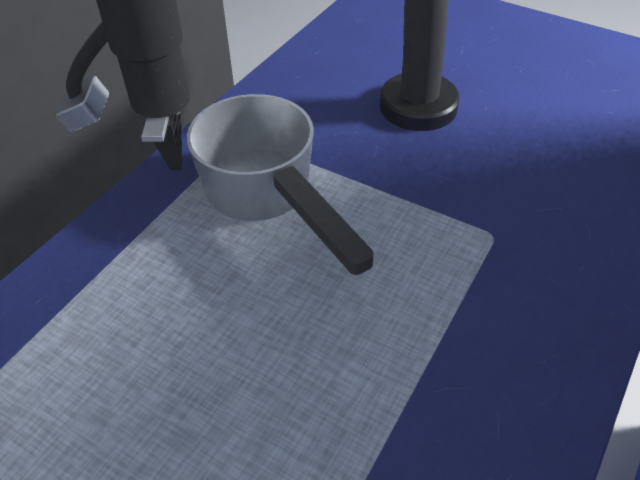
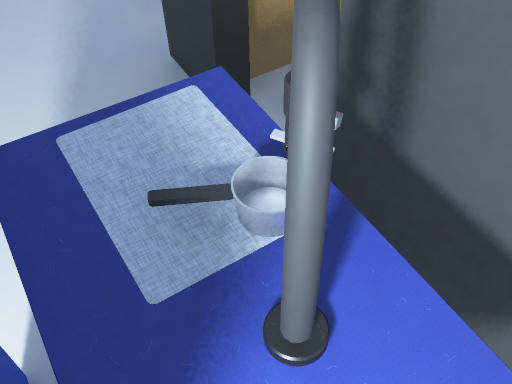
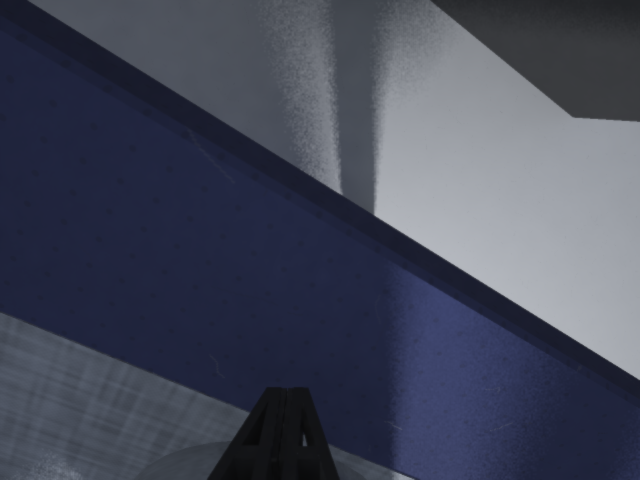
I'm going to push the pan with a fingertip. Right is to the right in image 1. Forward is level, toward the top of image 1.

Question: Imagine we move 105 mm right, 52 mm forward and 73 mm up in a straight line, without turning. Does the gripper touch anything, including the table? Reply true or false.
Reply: true
